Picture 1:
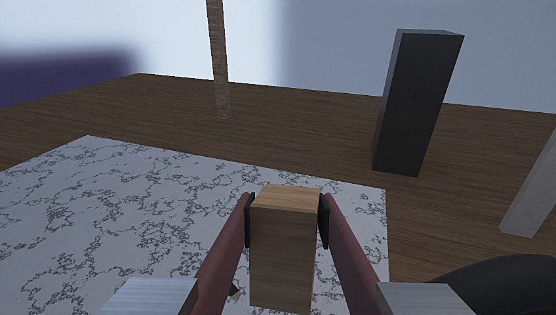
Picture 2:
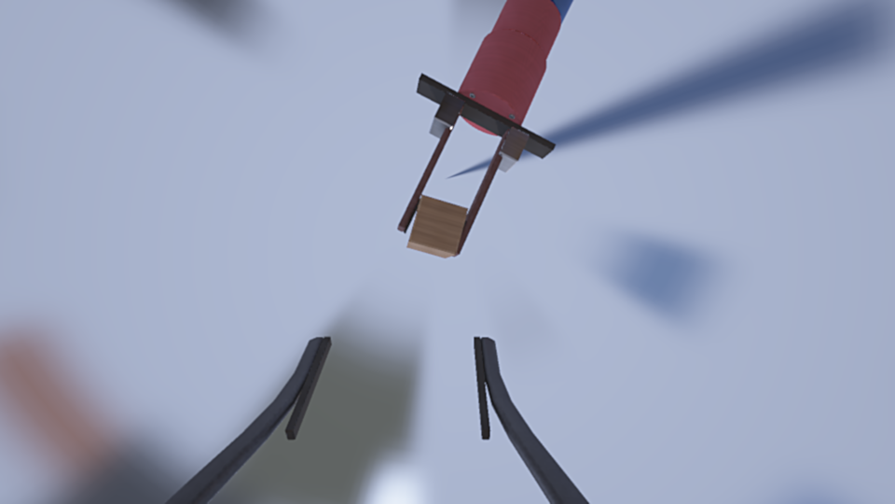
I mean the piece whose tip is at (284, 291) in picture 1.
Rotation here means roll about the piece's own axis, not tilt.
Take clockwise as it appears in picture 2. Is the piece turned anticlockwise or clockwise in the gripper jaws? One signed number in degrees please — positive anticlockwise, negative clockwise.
10
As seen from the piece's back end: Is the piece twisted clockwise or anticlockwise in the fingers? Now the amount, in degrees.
clockwise, 10°
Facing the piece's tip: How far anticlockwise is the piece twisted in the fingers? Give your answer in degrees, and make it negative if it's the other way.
10
